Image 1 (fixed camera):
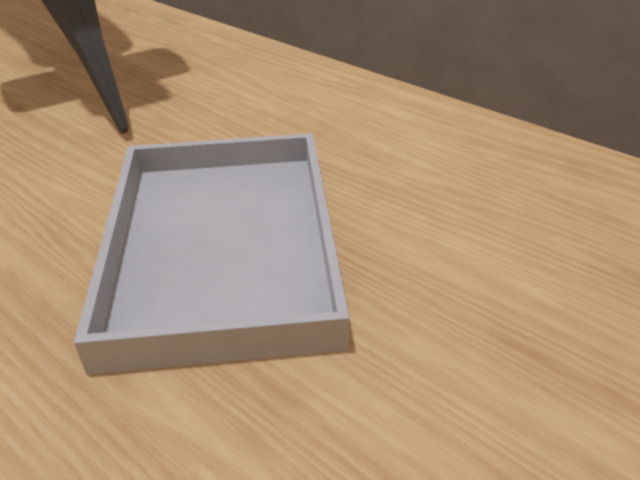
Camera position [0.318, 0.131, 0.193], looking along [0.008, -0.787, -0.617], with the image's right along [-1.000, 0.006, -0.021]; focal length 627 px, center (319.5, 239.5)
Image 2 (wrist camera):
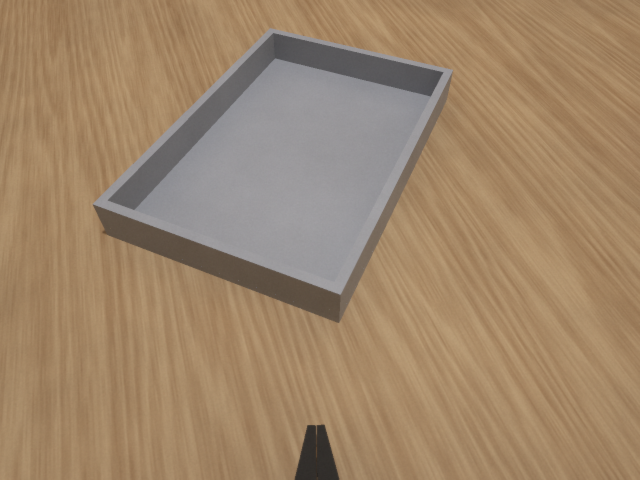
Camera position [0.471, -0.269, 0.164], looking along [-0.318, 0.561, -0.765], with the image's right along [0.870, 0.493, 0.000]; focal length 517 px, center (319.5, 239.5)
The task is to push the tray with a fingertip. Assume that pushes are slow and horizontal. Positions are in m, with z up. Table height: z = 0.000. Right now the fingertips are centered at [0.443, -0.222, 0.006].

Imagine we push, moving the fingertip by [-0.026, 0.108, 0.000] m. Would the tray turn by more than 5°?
No

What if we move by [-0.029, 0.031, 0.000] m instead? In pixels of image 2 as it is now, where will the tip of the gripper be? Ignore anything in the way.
[287, 319]

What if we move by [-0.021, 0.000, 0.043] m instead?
[241, 334]
